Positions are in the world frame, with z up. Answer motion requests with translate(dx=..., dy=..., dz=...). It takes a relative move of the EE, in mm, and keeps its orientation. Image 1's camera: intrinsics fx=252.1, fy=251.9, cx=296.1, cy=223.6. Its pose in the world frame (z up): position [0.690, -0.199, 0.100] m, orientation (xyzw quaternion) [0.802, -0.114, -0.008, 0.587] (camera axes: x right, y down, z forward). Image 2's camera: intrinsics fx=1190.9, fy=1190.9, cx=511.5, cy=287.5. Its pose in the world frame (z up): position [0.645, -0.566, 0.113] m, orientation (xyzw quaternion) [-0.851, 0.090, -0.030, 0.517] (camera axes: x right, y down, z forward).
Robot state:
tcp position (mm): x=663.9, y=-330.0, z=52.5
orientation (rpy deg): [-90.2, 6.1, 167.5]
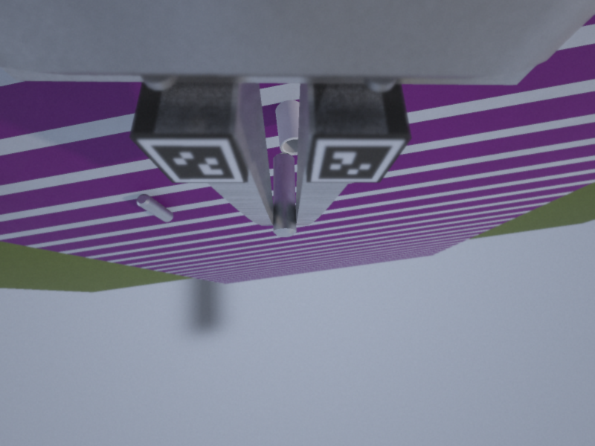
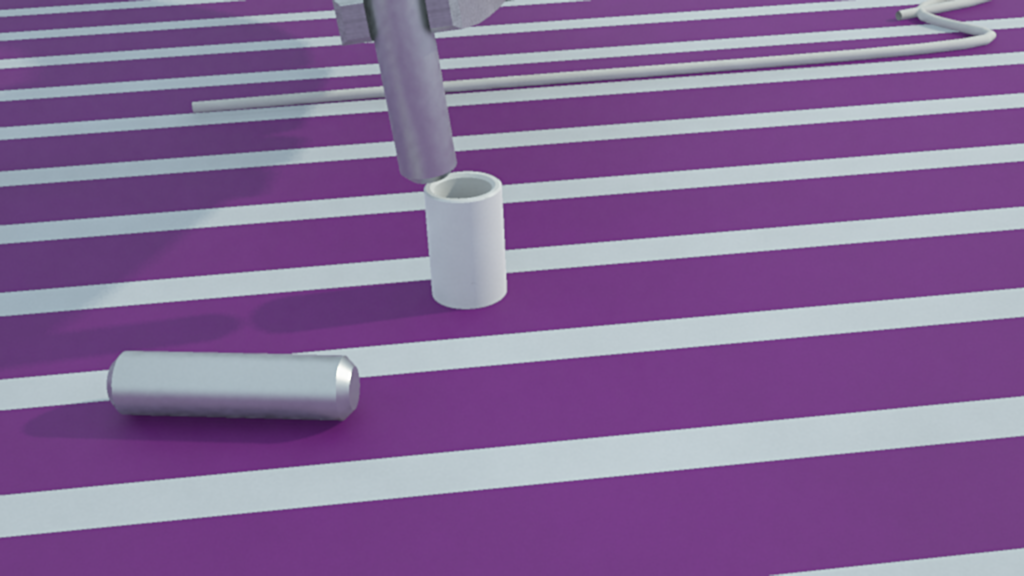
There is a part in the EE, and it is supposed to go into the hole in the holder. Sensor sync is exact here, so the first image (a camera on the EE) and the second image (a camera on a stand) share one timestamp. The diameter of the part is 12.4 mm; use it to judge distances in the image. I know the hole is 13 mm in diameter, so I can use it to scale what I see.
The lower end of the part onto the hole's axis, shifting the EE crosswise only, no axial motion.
translate(dx=7.2, dy=1.4, dz=0.0)
